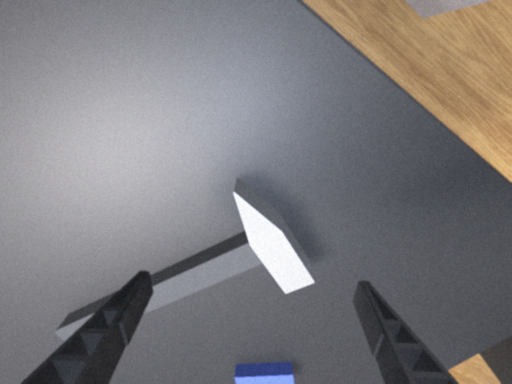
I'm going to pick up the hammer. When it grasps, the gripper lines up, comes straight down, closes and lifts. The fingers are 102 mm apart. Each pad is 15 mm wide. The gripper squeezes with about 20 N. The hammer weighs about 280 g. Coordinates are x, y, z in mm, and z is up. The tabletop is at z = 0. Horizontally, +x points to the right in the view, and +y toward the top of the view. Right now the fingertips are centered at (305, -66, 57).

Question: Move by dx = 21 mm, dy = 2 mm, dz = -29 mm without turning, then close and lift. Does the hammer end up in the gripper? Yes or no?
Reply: No

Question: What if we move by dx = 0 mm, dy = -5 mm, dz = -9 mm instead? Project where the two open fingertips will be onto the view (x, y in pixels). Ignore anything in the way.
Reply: (159, 276) and (348, 285)
